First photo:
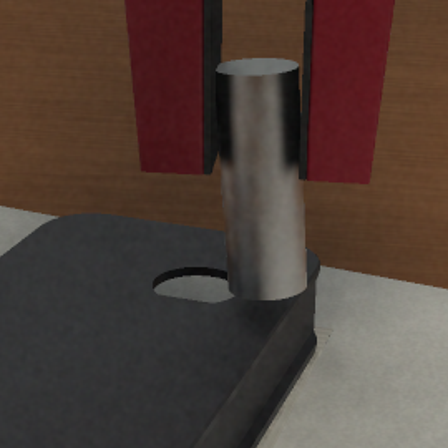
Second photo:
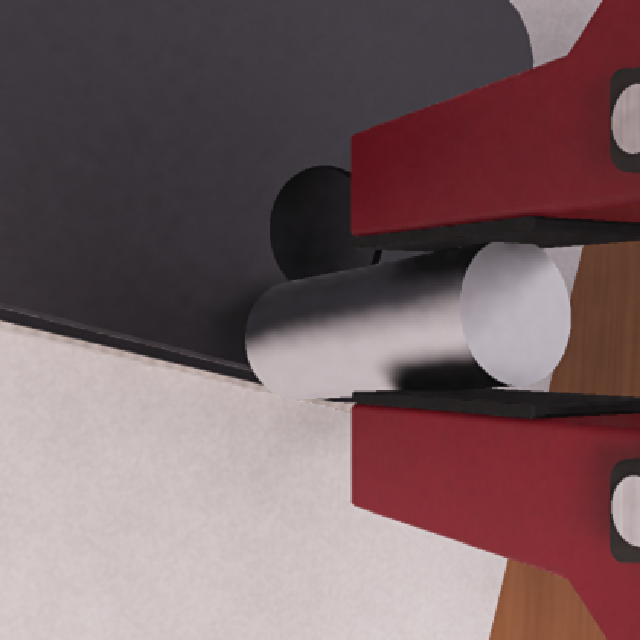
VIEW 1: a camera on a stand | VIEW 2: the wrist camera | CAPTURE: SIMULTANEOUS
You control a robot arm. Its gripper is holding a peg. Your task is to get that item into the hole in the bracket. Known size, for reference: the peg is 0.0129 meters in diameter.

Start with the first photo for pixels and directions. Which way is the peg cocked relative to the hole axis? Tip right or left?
right
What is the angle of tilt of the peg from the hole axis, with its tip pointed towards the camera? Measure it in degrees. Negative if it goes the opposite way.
+4
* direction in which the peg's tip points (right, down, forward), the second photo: [-0.58, 0.08, 0.81]
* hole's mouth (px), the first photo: (197, 284)
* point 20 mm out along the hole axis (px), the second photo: (431, 219)
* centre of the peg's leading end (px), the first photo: (267, 285)
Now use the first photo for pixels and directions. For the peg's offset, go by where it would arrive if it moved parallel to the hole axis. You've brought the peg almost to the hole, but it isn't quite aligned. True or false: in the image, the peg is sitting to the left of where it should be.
False
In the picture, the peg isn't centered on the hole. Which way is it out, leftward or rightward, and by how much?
Rightward, 11.6 mm
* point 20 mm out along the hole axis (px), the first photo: (196, 170)
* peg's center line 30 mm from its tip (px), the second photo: (477, 316)
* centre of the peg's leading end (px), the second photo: (296, 340)
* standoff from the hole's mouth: 3.2 mm
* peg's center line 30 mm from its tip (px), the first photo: (258, 101)
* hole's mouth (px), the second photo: (328, 232)
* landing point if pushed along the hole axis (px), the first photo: (267, 303)
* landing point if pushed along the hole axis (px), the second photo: (282, 340)
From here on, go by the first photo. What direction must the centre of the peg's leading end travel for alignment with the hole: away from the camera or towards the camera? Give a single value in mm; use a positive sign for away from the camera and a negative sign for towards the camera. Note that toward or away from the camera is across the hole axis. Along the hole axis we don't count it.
+7.0
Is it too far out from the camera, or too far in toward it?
Too far in toward the camera, 7.0 mm.
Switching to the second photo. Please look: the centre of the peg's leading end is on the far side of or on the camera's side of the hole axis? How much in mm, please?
camera's side, 6.7 mm
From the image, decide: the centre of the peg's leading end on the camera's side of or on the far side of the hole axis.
camera's side
